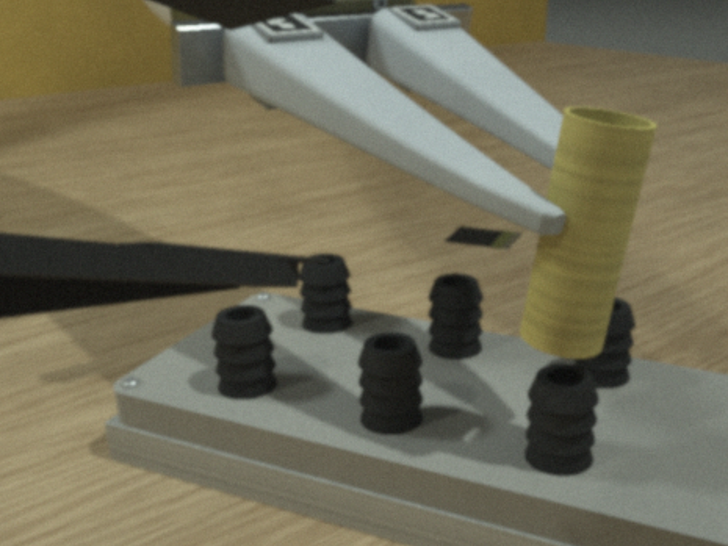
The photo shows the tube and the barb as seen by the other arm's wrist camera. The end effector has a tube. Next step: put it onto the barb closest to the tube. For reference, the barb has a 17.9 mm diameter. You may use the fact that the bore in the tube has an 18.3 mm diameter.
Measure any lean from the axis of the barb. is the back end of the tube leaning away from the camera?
yes

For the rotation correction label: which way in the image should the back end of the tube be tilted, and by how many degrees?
Left, 8°

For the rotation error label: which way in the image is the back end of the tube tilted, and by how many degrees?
Right, 8°

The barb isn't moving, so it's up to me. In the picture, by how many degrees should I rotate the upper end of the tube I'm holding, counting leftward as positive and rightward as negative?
8°

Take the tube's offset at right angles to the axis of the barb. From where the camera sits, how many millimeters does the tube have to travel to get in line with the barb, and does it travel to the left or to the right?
1.6 mm, to the right

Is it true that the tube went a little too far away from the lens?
Yes
